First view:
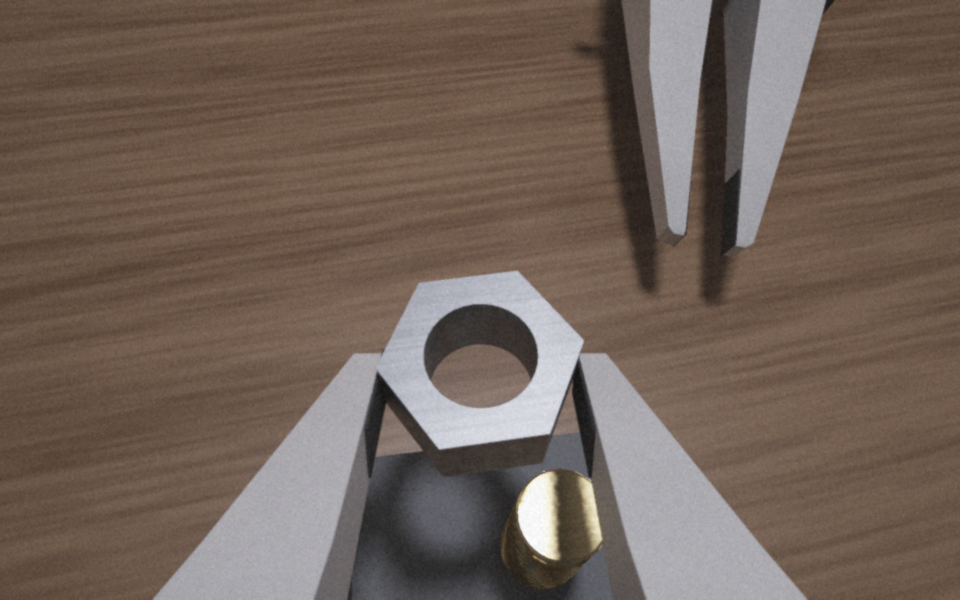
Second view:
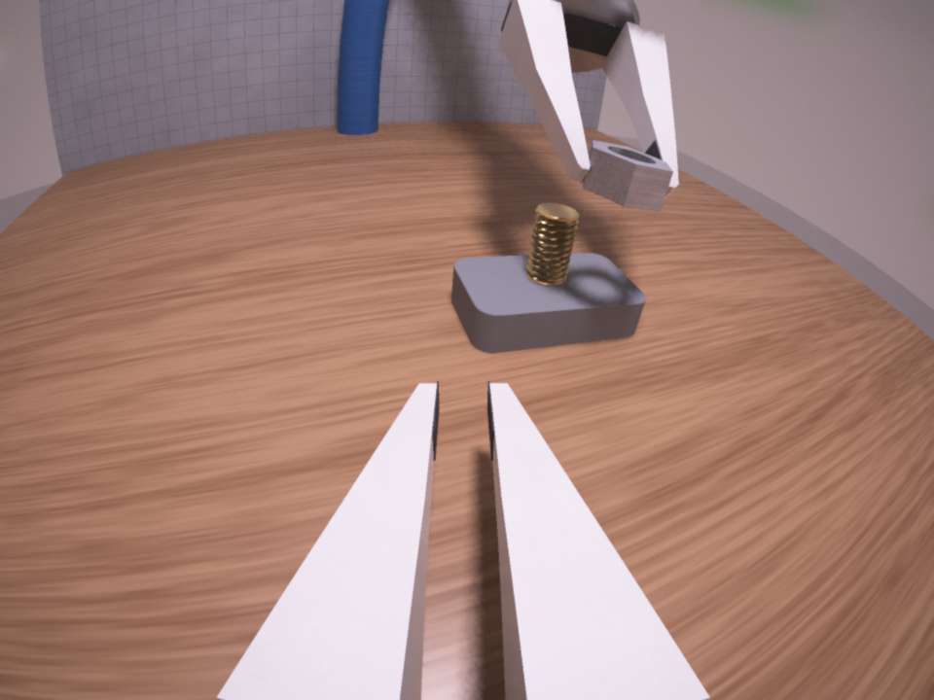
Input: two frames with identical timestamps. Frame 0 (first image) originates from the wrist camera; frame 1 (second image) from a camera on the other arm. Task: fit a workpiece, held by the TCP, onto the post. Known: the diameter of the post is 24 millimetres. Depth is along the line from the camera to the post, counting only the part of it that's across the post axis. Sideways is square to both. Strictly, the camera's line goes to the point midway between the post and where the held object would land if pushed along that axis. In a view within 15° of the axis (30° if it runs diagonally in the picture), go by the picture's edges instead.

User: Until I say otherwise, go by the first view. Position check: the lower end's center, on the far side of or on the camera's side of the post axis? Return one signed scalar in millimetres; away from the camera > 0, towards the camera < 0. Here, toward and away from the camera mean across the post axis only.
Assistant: +14
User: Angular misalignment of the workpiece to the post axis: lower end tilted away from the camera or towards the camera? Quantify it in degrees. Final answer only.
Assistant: 2° away
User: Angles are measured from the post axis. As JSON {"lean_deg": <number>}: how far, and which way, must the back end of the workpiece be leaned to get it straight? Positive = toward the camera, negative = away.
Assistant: {"lean_deg": -2}
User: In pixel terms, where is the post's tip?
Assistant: (562, 514)
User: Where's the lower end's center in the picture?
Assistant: (480, 391)
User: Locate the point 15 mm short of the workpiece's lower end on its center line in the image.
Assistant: (480, 364)
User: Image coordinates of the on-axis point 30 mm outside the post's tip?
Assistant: (586, 480)
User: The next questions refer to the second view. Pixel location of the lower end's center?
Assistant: (620, 193)
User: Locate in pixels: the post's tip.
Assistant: (558, 210)
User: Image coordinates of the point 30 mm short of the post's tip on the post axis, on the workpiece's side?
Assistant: (567, 156)
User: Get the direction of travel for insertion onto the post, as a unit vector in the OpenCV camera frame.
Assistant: [-0.08, 0.78, 0.62]
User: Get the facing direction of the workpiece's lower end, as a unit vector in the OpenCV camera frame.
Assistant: [-0.15, 0.79, 0.60]
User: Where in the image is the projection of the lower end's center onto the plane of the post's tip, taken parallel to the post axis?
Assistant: (611, 231)
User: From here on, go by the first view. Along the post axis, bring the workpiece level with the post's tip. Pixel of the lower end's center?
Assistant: (475, 421)
